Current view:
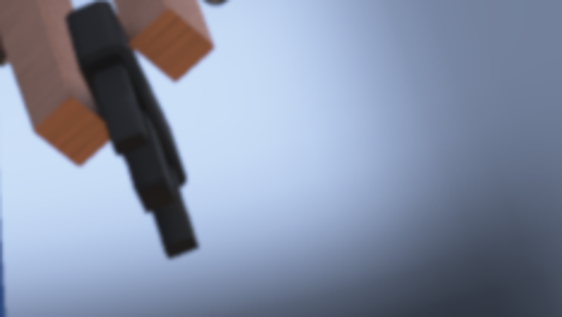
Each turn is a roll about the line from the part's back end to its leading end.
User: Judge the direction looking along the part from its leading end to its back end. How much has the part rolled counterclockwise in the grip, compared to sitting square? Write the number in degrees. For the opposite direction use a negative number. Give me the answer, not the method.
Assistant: -22
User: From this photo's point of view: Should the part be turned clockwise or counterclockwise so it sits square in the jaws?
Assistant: Counterclockwise
